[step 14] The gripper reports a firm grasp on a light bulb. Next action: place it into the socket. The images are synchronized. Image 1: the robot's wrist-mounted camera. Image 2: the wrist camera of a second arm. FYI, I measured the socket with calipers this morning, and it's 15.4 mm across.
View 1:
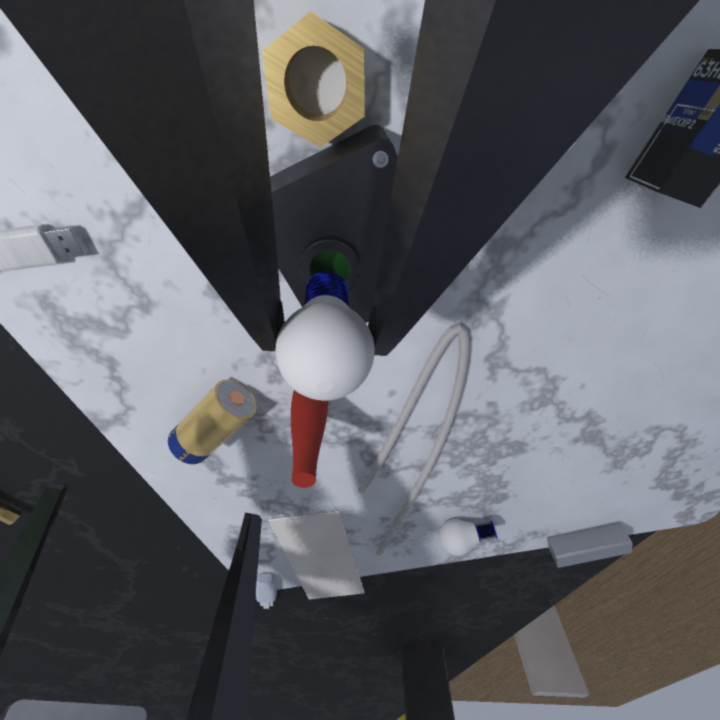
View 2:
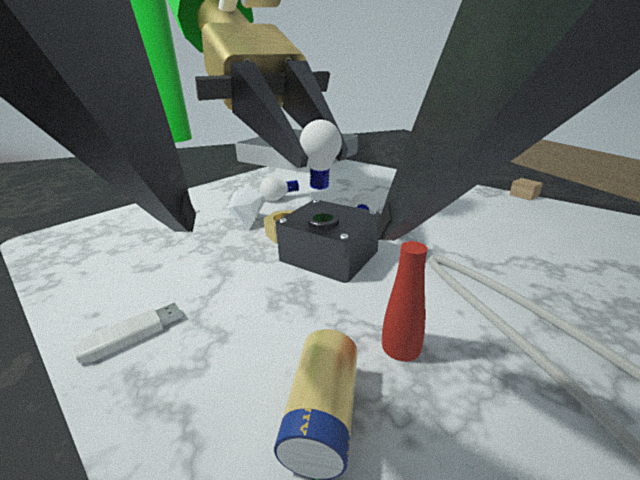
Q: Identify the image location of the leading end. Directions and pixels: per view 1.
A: (326, 289)
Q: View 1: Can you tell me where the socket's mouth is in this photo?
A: (330, 269)
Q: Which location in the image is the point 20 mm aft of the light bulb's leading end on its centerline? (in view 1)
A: (326, 327)
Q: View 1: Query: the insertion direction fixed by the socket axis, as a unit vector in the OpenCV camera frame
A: [-0.04, -0.61, 0.79]
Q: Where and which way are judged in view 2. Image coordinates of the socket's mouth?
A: (323, 217)
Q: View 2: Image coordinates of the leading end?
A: (319, 186)
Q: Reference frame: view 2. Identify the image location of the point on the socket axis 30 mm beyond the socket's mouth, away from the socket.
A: (322, 176)
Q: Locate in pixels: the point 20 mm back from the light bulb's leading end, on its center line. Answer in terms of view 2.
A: (320, 157)
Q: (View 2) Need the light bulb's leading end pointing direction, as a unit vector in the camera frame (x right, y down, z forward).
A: [-0.03, 0.84, 0.55]
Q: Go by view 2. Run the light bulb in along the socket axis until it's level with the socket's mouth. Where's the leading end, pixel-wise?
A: (319, 216)
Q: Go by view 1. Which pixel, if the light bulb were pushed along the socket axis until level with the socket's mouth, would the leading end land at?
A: (328, 260)
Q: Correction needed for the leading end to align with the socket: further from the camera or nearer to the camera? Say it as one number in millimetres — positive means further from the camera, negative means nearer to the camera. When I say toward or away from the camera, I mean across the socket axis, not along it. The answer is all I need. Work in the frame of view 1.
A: 3.6
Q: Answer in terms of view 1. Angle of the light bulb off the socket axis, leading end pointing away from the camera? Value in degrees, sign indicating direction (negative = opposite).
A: -5.9
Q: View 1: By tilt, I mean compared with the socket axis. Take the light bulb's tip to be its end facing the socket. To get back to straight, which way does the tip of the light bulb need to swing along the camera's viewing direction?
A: Away from the camera
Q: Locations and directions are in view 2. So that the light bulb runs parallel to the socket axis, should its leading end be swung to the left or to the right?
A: Right
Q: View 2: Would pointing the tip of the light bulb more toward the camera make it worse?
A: No
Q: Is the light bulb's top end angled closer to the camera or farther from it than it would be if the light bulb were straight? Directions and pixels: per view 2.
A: It's angled closer to the camera.
